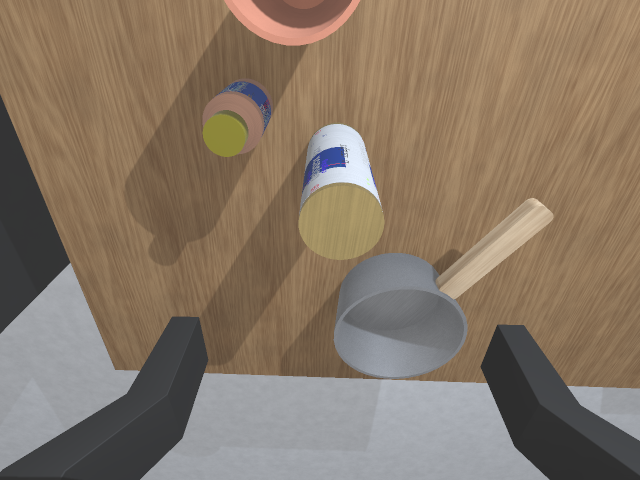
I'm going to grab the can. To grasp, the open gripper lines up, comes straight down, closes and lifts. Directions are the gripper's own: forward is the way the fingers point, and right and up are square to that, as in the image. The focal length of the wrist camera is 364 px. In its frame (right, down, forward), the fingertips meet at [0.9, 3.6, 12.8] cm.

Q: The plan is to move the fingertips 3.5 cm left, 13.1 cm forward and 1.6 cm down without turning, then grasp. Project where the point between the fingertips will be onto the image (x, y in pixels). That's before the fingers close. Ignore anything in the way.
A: [284, 206]

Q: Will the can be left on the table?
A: Yes

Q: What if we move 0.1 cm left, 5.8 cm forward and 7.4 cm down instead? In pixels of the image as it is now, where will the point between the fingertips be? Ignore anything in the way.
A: [331, 352]

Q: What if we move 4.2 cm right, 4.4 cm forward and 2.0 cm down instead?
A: [427, 301]

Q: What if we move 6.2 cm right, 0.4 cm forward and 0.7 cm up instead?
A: [524, 325]

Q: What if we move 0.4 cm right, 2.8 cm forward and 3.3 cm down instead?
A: [348, 345]

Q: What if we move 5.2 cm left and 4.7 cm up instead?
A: [172, 225]

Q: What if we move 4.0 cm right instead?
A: [459, 346]

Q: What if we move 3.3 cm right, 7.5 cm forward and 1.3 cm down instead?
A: [399, 252]

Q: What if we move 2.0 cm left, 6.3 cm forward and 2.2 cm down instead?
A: [301, 278]
